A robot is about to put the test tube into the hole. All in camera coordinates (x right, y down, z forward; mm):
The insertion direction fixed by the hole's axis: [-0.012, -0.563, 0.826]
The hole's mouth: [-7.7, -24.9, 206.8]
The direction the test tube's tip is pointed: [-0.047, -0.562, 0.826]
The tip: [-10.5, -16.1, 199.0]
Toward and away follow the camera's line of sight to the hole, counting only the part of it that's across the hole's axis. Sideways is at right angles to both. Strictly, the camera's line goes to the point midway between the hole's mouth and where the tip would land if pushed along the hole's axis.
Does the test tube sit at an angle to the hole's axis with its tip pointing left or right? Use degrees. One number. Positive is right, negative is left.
-2
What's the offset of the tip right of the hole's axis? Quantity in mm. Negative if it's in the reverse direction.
-2.8
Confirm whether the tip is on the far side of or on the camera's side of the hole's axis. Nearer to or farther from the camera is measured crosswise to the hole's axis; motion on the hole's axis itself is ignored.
far side
